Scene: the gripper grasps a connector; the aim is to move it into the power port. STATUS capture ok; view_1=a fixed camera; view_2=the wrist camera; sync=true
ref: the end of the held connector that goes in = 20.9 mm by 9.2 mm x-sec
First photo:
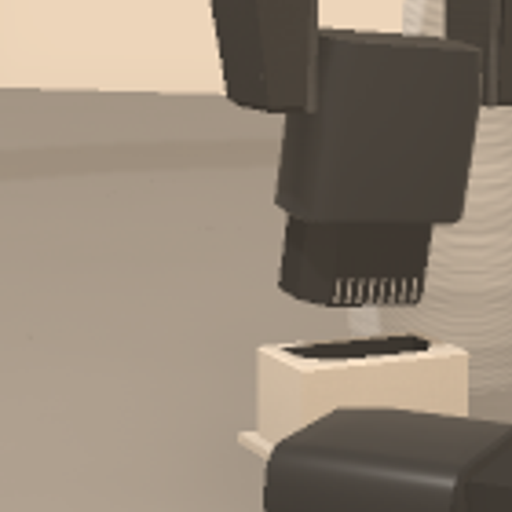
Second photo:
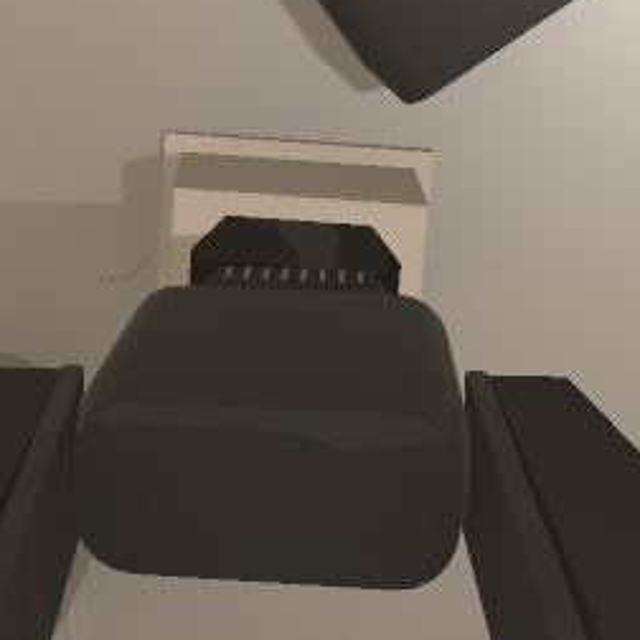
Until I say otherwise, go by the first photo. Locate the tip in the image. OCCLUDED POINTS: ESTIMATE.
(357, 296)
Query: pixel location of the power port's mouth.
(363, 348)
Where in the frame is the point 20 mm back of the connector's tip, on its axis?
(377, 159)
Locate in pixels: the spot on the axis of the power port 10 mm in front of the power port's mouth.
(364, 279)
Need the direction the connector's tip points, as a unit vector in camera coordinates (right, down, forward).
[-0.15, 0.95, 0.27]
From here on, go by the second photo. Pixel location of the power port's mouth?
(295, 266)
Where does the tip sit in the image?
(295, 315)
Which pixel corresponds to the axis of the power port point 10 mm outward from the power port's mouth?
(296, 307)
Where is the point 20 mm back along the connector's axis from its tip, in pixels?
(281, 394)
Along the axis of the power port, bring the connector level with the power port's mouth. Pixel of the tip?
(294, 285)
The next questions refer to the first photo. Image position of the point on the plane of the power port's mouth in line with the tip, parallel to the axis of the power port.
(356, 345)
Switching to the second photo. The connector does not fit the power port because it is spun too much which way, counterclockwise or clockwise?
counterclockwise
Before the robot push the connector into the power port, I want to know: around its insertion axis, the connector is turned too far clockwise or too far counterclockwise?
Too far counterclockwise
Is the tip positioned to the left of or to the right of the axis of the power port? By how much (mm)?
left, 0.2 mm
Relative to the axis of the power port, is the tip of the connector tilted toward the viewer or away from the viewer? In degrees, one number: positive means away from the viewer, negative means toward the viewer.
7
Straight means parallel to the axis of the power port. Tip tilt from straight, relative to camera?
7° away from the camera.
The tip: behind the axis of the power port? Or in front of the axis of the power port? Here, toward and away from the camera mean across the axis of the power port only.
behind
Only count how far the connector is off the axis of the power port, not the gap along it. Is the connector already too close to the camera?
No
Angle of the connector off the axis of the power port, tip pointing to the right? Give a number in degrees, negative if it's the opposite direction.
4
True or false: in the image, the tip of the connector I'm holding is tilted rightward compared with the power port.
True
